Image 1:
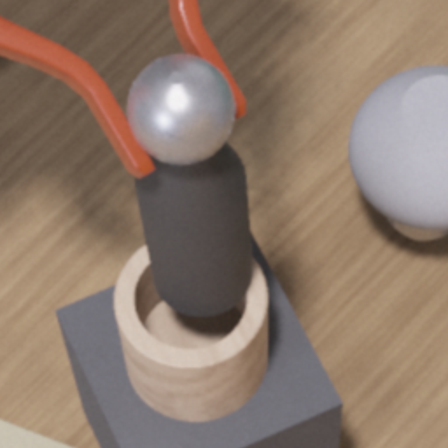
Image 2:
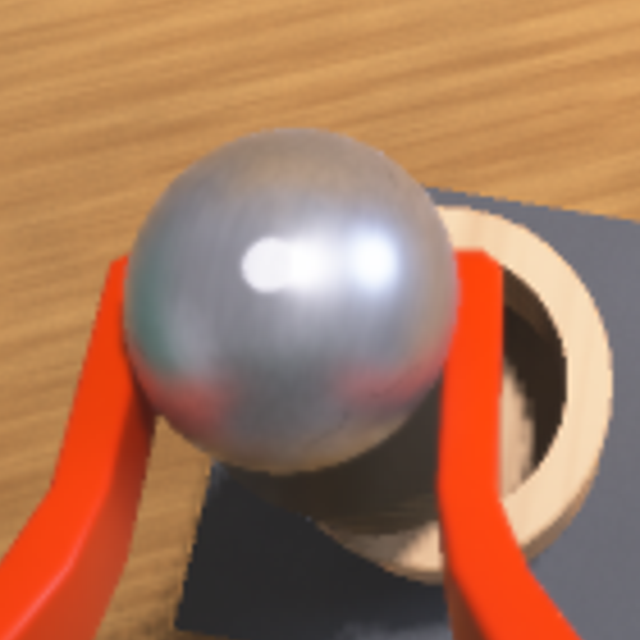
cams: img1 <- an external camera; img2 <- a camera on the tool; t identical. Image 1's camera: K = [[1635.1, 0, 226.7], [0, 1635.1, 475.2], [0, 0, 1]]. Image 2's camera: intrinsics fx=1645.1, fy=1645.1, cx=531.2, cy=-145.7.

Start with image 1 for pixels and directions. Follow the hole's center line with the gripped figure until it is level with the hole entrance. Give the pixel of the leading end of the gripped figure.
(203, 275)
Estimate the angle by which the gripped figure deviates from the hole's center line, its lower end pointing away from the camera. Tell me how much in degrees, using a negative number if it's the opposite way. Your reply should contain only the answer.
-1.0
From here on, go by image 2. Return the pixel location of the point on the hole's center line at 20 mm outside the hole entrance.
(422, 344)
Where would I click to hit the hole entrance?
(436, 379)
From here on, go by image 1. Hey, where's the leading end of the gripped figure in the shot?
(202, 272)
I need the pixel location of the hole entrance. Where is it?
(190, 297)
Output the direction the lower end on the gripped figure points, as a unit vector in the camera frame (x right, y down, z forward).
[0.05, 0.37, 0.93]
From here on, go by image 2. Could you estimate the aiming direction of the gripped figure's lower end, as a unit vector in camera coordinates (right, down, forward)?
[0.00, 0.42, 0.91]
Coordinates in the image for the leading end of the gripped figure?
(380, 409)
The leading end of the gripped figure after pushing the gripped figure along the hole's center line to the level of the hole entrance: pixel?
(381, 410)
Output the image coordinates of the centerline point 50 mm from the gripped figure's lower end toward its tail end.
(317, 328)
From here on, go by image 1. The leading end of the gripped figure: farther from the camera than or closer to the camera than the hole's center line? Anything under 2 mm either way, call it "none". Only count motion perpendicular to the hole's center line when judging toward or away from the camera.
farther
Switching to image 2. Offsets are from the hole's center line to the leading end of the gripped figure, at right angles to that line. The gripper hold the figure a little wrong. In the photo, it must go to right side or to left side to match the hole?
Right side
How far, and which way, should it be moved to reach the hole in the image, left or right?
5.2 mm right
